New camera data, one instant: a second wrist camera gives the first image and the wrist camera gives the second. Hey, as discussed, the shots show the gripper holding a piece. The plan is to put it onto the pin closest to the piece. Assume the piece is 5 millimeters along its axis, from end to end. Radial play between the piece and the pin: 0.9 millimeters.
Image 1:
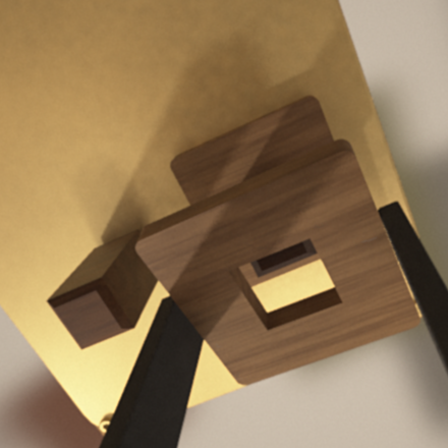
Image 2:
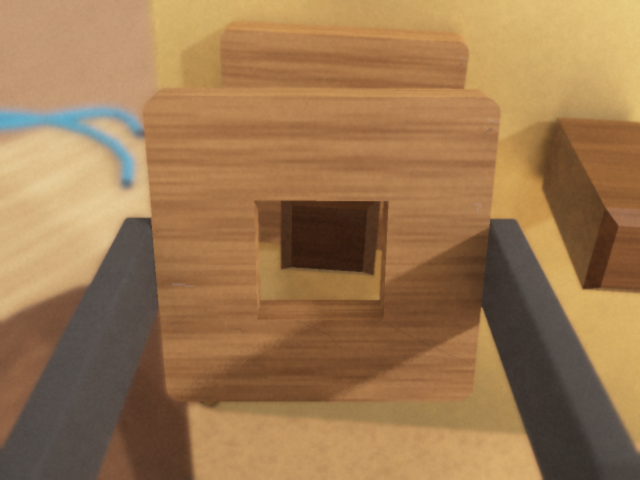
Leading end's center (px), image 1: (286, 270)
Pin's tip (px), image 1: (274, 240)
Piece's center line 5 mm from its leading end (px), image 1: (287, 287)
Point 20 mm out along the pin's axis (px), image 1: (275, 287)
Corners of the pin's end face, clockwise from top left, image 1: (240, 228), (287, 208), (307, 252), (261, 271)
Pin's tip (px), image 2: (328, 239)
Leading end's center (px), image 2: (320, 244)
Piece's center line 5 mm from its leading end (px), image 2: (320, 261)
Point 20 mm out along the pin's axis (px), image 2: (316, 339)
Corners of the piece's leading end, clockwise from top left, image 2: (150, 87), (491, 88), (463, 378), (174, 378)
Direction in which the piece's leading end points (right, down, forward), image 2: [-0.01, -0.37, 0.93]
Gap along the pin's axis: 7 mm
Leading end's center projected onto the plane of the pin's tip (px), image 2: (324, 215)
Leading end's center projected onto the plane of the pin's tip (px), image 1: (285, 255)
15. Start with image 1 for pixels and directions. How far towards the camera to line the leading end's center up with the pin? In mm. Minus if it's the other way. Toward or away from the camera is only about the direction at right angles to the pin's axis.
+3
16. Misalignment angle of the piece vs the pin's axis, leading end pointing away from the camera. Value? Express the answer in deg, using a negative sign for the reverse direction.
-11
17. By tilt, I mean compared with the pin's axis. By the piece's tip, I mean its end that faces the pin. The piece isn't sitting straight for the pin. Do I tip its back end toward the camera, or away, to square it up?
Toward
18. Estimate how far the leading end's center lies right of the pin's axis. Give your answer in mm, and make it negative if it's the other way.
+2
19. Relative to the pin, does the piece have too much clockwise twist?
No.
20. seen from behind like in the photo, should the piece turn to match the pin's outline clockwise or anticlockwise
clockwise
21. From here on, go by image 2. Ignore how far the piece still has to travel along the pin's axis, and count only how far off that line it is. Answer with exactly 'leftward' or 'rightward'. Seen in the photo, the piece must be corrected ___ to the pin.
rightward
